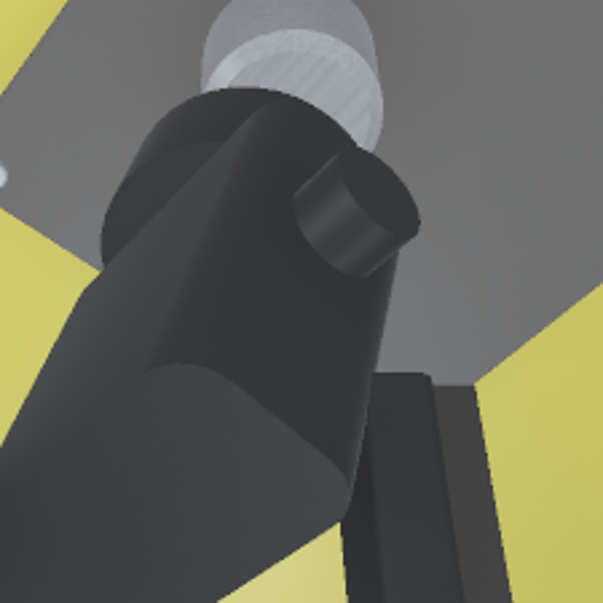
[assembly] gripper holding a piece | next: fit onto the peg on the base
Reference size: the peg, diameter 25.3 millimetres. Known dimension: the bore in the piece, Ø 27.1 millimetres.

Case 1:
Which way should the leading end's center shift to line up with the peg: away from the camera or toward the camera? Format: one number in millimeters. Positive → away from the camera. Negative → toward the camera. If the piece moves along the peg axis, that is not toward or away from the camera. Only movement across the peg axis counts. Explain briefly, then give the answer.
Leading end at (252, 205), peg at (290, 126)
Gap along the axis ≈ 14.5 mm
Pushed straight on, it lands at (252, 149)
Its miss has a component of 21.1 px away from the camera
Scale that way ≈ 6.63 px/mm
Offset = 21.1 / 6.63 = 3.2 mm
Answer: -3.2
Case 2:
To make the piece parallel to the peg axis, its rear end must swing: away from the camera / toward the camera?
away
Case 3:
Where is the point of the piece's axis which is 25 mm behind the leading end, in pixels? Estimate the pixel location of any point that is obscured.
(211, 314)
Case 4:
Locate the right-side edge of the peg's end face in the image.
(369, 122)
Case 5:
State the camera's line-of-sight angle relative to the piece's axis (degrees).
32
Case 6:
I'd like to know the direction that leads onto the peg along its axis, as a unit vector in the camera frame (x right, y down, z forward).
[0.06, -0.70, 0.71]
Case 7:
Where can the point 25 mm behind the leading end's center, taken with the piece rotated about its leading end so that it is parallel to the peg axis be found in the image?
(252, 322)
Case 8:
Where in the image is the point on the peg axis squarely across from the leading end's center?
(293, 182)
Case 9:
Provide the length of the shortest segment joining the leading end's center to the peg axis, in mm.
6.2
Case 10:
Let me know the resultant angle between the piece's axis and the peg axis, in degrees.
11
